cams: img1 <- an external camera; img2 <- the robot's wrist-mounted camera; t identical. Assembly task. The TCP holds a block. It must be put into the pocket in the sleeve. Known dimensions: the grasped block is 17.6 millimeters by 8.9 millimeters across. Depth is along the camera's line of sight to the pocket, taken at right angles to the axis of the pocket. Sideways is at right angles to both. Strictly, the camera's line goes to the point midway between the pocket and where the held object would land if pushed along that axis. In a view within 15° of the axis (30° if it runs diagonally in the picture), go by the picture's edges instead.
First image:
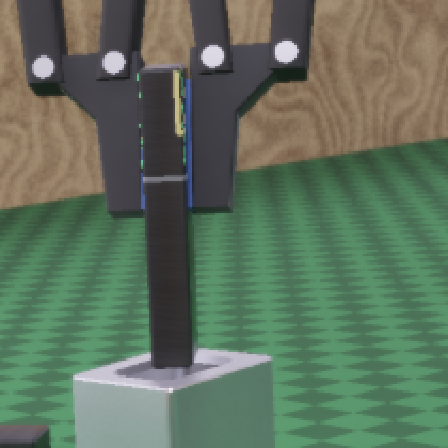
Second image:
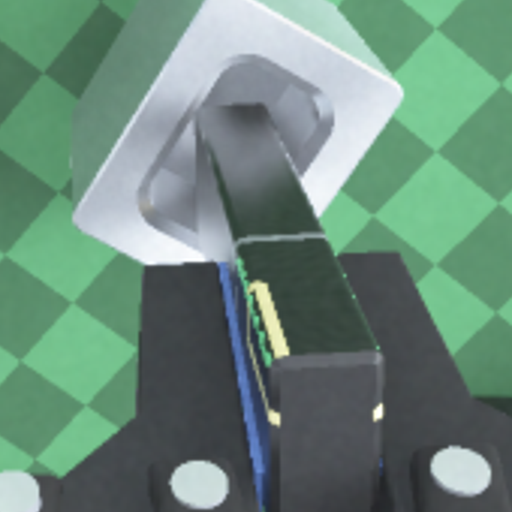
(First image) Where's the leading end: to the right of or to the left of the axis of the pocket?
Right
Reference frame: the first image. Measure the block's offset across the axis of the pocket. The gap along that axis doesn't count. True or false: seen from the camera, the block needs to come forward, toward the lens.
True
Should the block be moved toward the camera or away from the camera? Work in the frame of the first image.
toward the camera
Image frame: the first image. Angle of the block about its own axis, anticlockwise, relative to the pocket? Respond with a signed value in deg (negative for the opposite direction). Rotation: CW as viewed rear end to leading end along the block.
33
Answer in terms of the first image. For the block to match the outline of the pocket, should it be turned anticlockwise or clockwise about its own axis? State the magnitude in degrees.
33° clockwise
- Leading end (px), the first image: (175, 360)
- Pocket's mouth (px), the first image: (172, 366)
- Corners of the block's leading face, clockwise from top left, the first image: (161, 353), (195, 352), (190, 367), (154, 368)
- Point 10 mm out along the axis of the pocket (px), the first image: (170, 320)
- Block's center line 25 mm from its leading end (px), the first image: (170, 245)
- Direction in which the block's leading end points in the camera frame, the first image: [0.07, 0.97, 0.21]
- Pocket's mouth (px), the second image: (234, 159)
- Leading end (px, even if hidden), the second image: (230, 169)
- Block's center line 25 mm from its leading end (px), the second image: (259, 253)
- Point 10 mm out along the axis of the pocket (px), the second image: (244, 189)
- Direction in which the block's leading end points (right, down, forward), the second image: [0.00, -0.40, 0.92]
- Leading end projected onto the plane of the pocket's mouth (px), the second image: (229, 166)
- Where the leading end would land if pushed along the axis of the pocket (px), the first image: (175, 365)
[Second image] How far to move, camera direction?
1 mm toward the camera.
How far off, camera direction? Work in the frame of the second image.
1 mm too far from the camera.
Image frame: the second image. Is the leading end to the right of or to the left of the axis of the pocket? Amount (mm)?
1 mm left
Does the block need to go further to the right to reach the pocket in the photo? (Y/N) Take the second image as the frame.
Y
